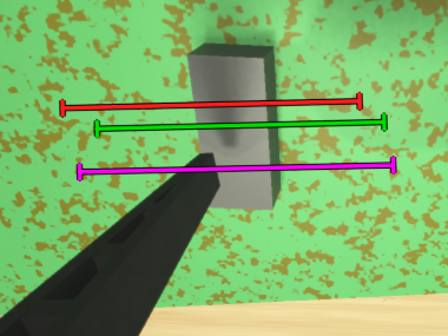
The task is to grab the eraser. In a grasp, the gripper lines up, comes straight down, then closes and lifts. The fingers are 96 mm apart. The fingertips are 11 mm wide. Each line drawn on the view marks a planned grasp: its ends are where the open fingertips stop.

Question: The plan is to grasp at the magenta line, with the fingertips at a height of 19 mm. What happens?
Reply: The fingers miss it, and close on air.
